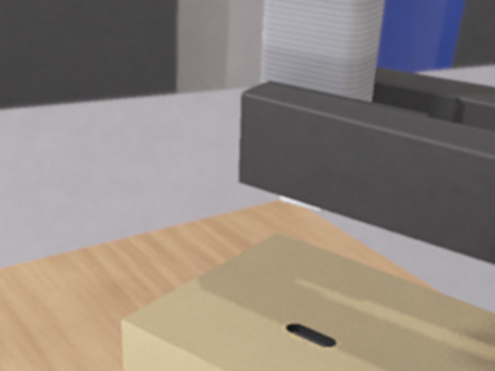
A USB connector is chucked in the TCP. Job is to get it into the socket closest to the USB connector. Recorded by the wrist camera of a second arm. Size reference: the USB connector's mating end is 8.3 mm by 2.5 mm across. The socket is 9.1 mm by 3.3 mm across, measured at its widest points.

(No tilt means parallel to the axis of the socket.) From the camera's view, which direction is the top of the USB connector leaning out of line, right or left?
Left
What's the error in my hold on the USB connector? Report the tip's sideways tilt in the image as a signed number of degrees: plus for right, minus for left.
2°
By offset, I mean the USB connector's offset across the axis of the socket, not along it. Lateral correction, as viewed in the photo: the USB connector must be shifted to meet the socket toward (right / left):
Right
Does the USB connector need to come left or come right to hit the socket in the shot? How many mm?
Right, 3 mm
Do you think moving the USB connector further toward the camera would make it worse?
Yes
